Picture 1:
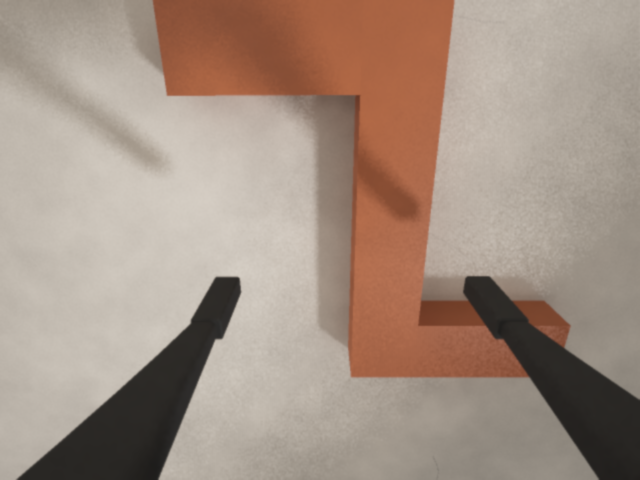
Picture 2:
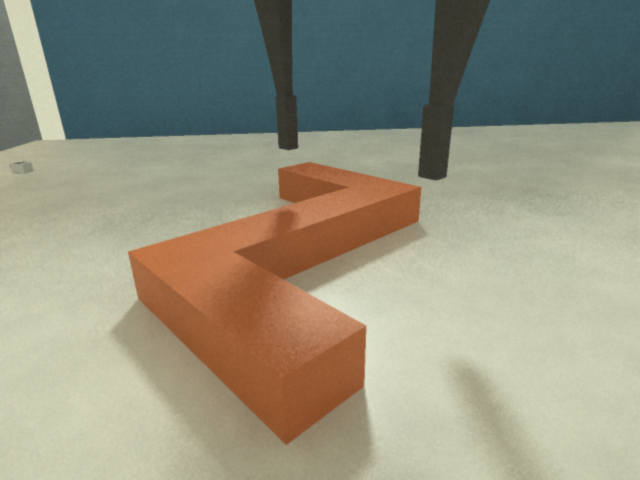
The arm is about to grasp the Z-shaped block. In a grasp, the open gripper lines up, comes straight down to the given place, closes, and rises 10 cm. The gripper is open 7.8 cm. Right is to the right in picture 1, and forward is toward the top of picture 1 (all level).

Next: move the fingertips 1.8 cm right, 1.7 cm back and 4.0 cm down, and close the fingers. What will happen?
It's held firmly, and lifts cleanly.
